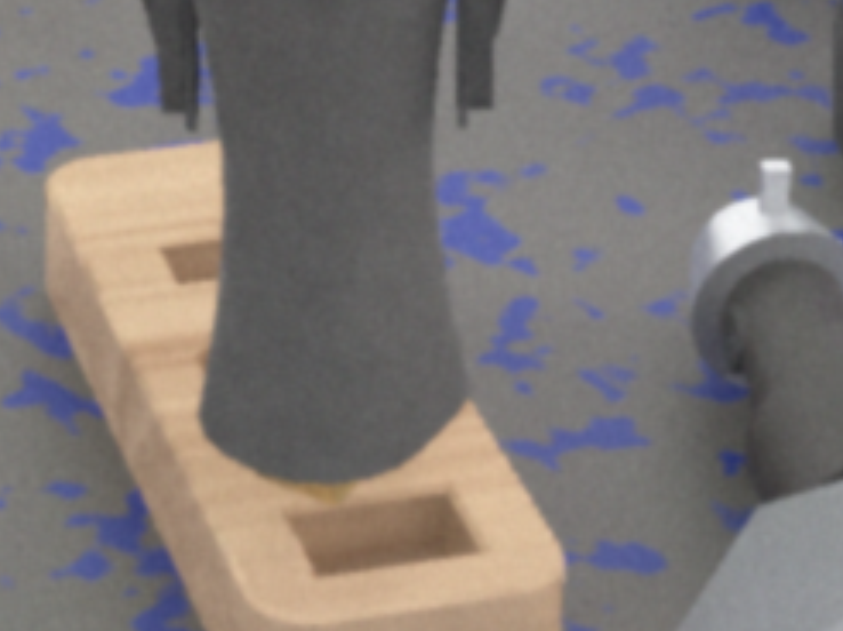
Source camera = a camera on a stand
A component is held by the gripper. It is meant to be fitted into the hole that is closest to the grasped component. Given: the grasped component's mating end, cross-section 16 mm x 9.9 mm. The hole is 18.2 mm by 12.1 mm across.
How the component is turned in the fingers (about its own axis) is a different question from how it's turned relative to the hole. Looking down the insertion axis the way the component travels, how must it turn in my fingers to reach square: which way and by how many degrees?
Counterclockwise, 31.8 degrees
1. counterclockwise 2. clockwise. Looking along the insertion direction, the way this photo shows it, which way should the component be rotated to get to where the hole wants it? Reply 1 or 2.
2
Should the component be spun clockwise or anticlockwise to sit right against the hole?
clockwise
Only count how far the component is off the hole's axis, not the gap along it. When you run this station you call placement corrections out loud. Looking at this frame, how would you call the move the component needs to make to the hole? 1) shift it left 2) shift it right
2
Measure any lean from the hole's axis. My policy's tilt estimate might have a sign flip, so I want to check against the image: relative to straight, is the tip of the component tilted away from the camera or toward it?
The tip is tilted away from the camera.
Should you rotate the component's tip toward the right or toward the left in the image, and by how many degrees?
Toward the left, 2.6°
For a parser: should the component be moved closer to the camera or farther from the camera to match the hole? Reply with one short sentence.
It should be moved farther from the camera.
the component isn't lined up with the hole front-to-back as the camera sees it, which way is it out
forward, toward the camera
